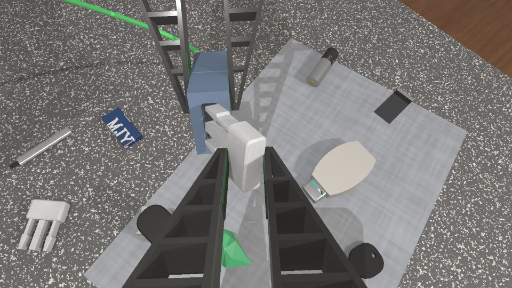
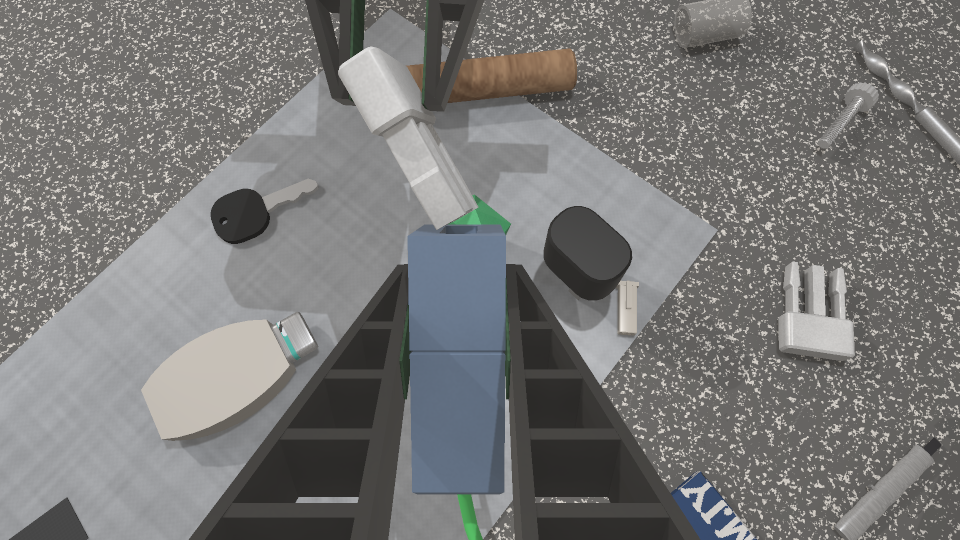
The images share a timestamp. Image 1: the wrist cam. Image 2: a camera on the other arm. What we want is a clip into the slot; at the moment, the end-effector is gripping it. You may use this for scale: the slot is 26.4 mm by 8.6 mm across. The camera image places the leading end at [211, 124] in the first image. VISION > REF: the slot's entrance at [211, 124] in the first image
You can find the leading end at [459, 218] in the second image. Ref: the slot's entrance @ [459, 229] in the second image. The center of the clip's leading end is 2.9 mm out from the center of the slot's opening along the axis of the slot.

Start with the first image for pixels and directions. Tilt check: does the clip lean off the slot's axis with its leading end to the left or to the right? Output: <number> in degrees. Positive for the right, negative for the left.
-30
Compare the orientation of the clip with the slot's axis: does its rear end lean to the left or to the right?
Right
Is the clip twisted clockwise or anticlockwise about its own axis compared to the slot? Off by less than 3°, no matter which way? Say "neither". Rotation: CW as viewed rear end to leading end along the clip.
Clockwise
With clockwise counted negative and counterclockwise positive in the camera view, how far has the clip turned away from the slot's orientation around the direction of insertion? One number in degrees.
-8°
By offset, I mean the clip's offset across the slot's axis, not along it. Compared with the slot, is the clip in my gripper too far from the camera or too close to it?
It's too close to the camera.
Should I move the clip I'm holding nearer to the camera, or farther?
I should move it farther.
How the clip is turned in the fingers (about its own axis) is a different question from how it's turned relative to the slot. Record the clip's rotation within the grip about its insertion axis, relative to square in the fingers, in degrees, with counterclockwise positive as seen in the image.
-9°
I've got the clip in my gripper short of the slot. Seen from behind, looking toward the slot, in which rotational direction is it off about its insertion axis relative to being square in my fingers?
Clockwise
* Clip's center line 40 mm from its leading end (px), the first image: [253, 165]
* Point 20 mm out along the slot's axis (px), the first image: [210, 146]
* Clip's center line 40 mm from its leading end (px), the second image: [375, 70]
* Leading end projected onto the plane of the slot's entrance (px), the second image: [459, 230]
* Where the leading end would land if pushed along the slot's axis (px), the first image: [211, 121]
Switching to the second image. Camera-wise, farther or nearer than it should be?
Nearer
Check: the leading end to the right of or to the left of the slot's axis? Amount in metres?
Left, 0.0002 m
